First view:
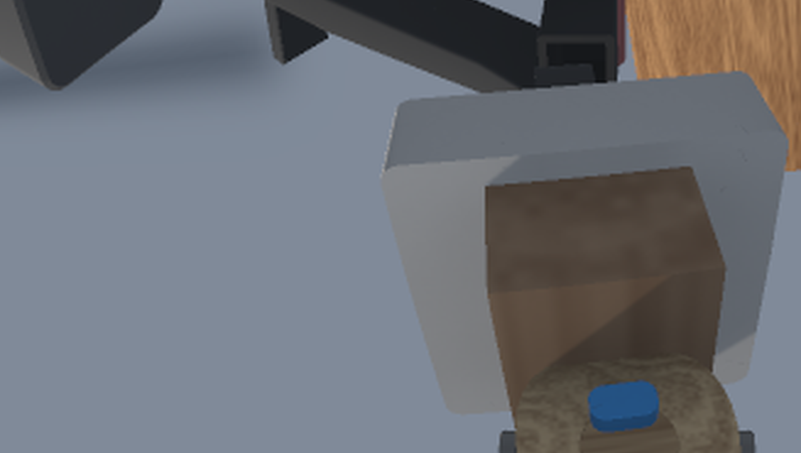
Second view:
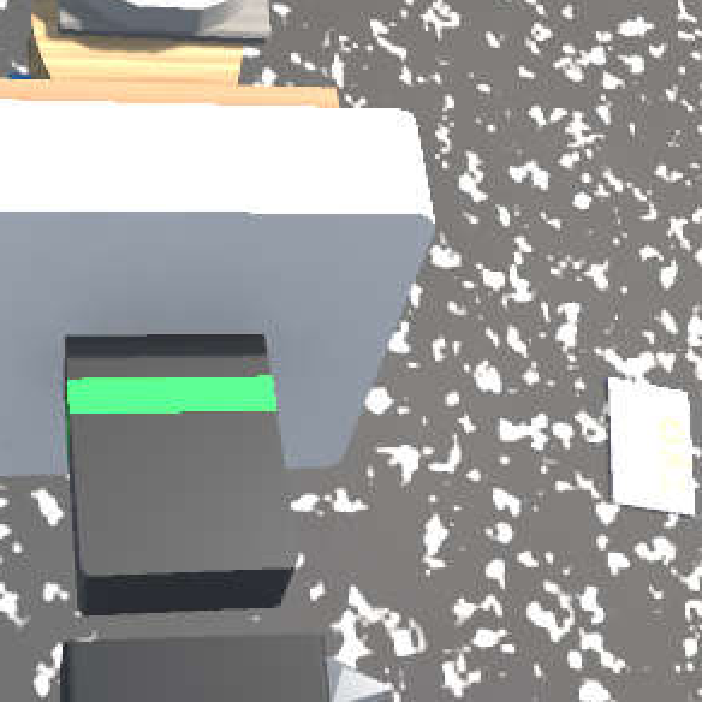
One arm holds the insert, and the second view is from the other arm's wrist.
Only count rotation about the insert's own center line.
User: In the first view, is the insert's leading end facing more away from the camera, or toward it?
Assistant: Away
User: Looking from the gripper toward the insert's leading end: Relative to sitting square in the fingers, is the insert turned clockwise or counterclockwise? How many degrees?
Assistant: 0 degrees
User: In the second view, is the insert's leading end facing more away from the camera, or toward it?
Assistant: Toward
